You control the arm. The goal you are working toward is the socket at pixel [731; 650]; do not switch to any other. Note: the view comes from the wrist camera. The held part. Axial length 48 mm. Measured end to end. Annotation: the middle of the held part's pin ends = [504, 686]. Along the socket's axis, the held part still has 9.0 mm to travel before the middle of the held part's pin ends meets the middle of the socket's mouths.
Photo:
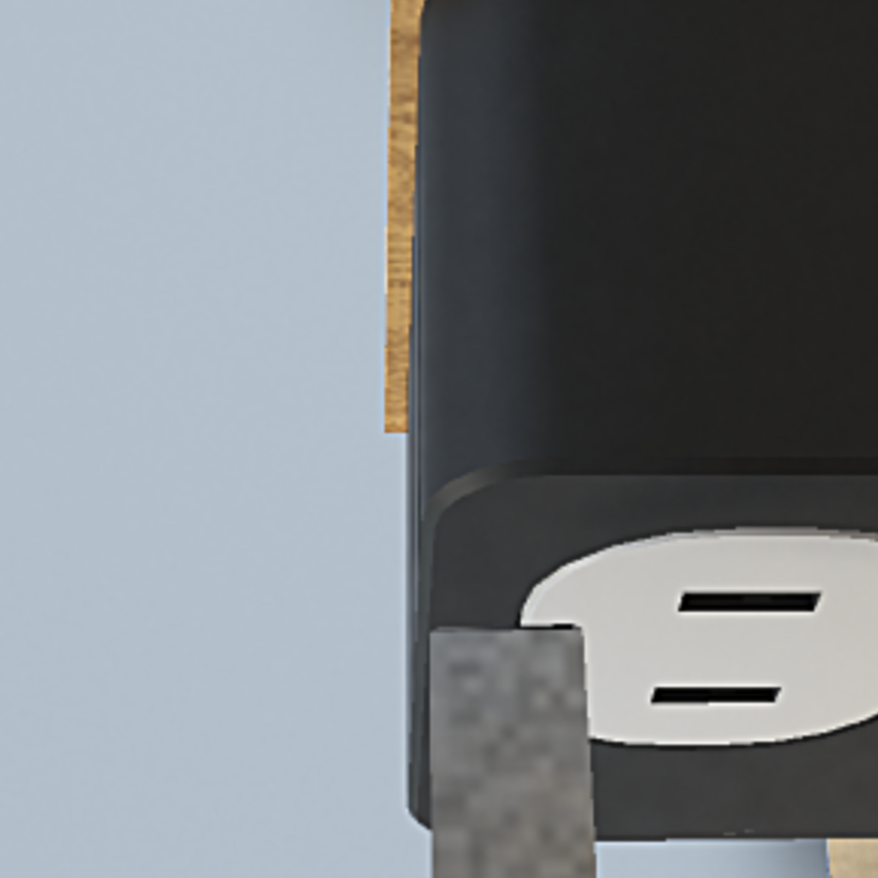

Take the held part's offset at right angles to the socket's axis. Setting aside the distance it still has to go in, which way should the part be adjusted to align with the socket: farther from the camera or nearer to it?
Farther
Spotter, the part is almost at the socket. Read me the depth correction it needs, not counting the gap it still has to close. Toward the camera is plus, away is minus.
-19.4 mm
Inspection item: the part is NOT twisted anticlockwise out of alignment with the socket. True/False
False
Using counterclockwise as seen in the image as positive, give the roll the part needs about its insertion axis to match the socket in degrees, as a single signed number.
-3
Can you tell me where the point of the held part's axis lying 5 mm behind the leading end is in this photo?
[508, 799]
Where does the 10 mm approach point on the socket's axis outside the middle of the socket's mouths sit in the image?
[750, 836]
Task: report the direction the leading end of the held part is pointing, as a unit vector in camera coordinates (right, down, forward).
[-0.03, -0.81, 0.58]
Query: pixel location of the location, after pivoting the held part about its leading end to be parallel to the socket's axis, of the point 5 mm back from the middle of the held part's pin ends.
[507, 799]
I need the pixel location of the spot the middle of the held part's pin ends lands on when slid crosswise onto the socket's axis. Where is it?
[748, 817]
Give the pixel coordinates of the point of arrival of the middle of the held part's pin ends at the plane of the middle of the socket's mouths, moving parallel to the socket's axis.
[499, 500]
